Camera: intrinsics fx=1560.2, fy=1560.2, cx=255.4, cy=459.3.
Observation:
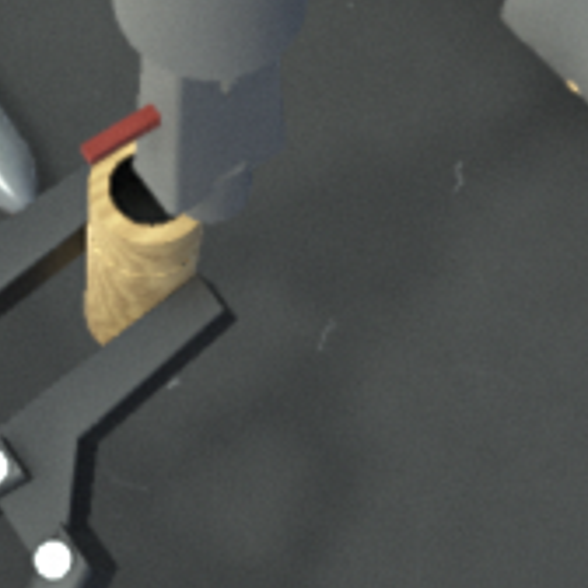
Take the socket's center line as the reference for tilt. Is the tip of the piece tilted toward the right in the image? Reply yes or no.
yes
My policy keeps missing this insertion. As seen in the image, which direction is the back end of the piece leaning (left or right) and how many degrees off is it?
Left, 4.8 degrees
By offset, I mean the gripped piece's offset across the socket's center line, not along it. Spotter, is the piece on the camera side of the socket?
No
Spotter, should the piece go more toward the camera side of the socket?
Yes
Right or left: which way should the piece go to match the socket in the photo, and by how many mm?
Left, 7.2 mm
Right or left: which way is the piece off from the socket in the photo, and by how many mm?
Right, 7.2 mm
